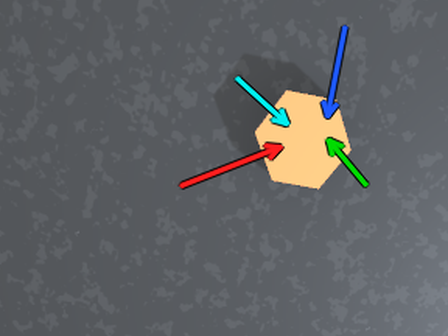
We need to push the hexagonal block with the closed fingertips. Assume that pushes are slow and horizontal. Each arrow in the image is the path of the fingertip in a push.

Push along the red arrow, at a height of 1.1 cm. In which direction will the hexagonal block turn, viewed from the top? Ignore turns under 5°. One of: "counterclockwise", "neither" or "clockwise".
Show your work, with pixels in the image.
The push goes from (182, 185) to (280, 147).
In the image, it goes mostly right.
The center of mass is at (302, 139).
The push's line passes through the center of mass.
Pushing right, through the center of mass, slides it with almost no turn.
Answer: neither
